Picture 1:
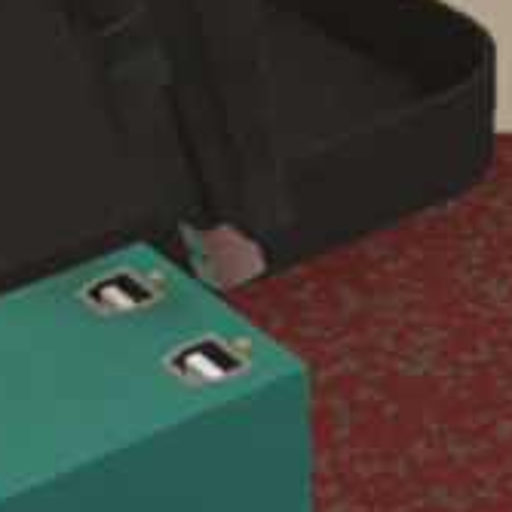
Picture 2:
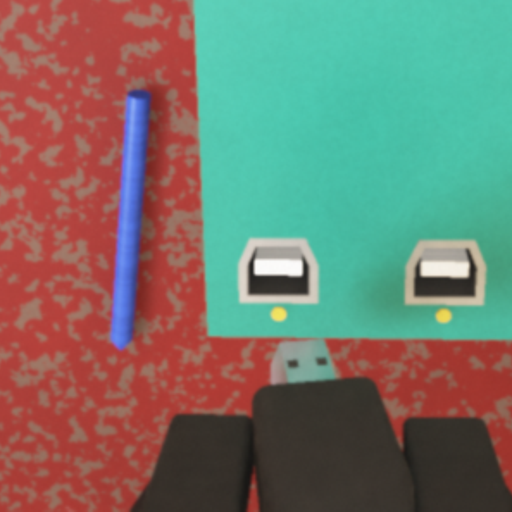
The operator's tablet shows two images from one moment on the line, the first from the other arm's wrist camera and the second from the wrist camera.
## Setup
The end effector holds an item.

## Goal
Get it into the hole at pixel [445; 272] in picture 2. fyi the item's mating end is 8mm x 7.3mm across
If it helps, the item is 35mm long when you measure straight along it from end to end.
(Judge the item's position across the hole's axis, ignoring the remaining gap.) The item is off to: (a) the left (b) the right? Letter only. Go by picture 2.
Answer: a
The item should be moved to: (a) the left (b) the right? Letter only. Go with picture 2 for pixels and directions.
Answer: b
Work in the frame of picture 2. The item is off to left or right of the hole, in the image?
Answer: Left
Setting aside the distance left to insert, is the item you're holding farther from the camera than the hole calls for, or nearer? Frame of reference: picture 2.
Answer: Farther
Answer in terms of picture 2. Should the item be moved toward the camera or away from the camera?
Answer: toward the camera
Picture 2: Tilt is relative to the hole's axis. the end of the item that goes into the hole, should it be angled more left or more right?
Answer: right
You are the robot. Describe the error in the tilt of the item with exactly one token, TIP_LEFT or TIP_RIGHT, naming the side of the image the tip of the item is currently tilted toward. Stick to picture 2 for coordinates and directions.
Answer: TIP_LEFT
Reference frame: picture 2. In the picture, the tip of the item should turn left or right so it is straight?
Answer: right
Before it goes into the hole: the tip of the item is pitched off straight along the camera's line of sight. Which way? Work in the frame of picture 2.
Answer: Away from the lens
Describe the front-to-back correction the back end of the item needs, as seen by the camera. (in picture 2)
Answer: Leaning away from the camera
